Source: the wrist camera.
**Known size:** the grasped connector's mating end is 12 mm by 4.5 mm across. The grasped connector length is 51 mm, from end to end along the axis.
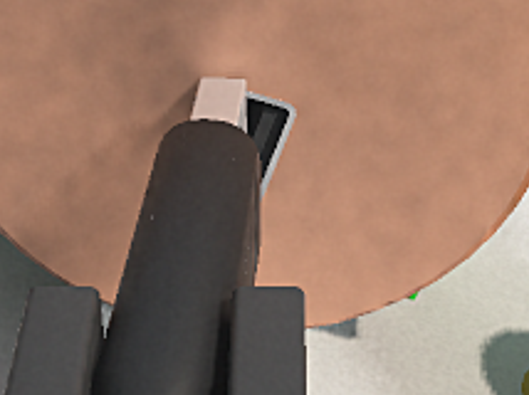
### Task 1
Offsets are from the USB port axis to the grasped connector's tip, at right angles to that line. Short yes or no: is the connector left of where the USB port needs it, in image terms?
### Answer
Yes

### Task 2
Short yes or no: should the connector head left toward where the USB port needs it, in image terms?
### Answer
No

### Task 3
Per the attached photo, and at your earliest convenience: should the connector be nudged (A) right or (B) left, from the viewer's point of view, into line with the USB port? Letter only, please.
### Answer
A

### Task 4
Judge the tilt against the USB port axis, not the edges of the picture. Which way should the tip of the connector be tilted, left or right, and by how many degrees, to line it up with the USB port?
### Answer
Left, 3.2 degrees

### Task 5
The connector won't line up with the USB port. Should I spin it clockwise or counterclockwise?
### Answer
Spin it 18.7° clockwise.

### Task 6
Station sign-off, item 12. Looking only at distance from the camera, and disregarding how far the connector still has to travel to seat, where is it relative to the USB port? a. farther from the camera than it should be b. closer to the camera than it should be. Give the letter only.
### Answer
b

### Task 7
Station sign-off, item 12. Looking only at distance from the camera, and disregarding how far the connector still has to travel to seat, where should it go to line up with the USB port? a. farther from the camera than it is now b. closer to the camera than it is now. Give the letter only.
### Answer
a
